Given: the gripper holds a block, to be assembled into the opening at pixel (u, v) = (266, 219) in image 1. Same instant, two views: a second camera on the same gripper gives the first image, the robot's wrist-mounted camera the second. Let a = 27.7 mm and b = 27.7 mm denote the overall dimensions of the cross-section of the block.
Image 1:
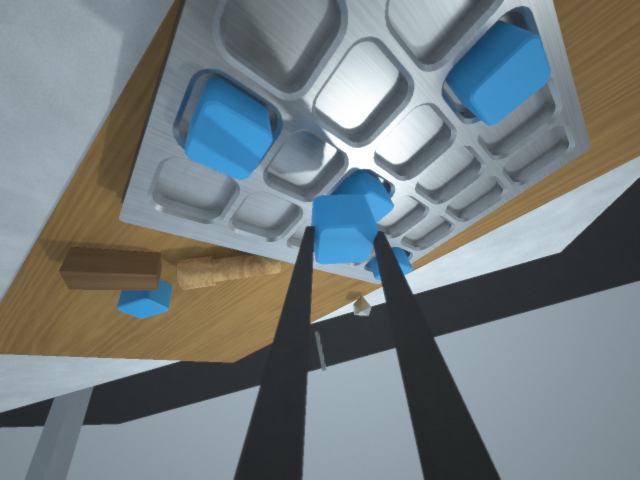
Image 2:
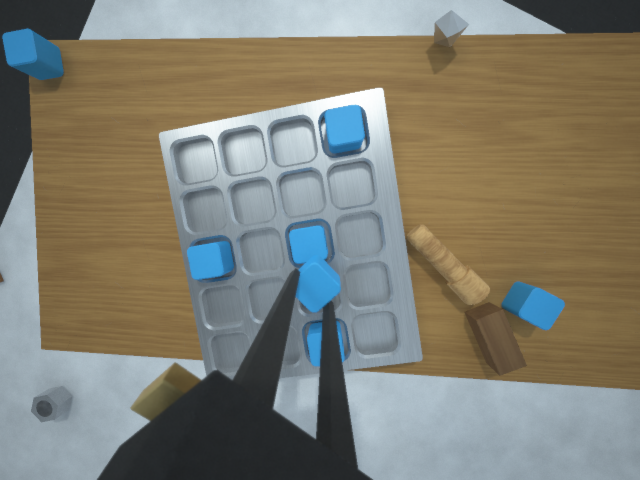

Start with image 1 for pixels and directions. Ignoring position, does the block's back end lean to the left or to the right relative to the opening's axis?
Left
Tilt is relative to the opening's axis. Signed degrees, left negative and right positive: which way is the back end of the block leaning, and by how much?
-4.1°
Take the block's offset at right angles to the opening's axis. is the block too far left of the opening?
no
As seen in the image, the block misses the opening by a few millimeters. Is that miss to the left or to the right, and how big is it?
To the right, 40.3 mm
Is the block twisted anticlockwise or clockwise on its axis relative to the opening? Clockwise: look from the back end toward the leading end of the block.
Anticlockwise
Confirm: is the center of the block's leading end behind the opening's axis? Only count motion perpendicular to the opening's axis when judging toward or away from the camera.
No
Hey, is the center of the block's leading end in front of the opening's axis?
Yes
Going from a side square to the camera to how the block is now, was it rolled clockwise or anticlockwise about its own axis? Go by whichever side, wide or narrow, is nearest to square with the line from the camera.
Clockwise
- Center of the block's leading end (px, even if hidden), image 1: (337, 214)
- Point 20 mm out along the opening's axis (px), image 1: (269, 244)
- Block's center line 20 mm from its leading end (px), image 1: (344, 242)
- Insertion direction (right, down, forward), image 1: [-0.20, -0.77, 0.60]
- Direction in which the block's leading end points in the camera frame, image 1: [-0.12, -0.74, 0.66]
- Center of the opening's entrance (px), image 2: (368, 285)
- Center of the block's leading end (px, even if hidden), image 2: (316, 277)
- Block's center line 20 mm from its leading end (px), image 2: (314, 287)
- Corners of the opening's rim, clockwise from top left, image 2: (344, 268), (386, 261), (392, 303), (350, 309)
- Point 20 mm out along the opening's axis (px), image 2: (371, 292)
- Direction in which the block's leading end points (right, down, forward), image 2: [0.05, -0.17, 0.98]
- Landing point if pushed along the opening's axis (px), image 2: (318, 271)
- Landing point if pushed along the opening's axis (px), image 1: (328, 187)
